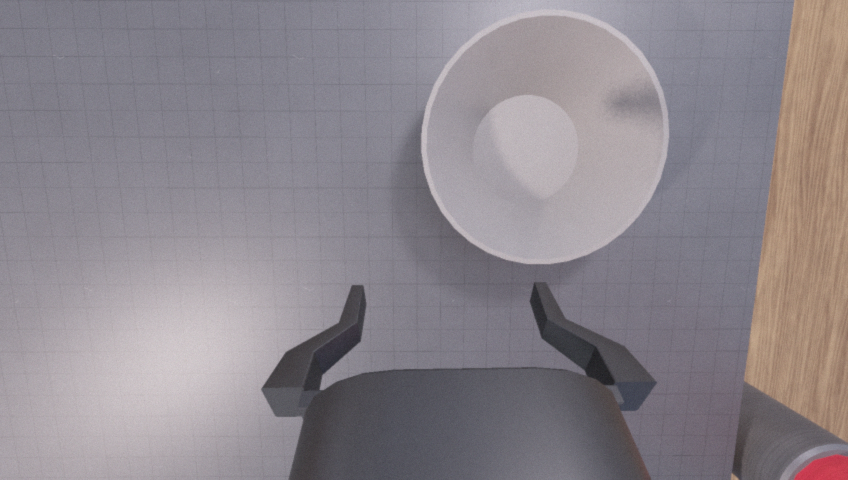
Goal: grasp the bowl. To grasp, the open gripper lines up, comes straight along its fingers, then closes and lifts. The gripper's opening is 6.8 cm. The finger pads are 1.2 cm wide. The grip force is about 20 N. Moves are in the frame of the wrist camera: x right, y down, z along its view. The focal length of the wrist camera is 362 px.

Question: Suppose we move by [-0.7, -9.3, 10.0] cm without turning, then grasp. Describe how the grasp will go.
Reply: It swings in the fingers, since they grip too far from its center of mass.

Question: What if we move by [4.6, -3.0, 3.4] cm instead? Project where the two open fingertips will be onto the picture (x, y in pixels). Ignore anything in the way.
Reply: [467, 224] and [603, 222]

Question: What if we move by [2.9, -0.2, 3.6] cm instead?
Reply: [434, 280] and [568, 278]

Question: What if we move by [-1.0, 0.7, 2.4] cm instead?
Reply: [351, 301] and [494, 298]

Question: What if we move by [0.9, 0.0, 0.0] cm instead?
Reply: [388, 294] and [554, 292]
